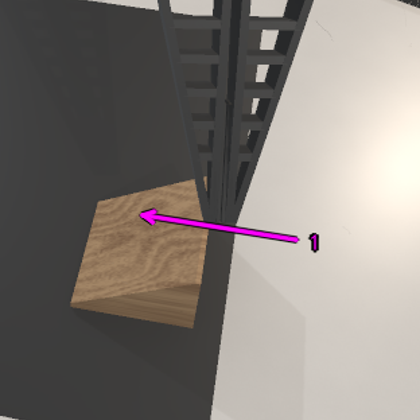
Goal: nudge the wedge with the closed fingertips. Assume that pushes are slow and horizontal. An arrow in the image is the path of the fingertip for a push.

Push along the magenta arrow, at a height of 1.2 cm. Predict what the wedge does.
It slides, and turns counterclockwise by about 55° (seen from above).
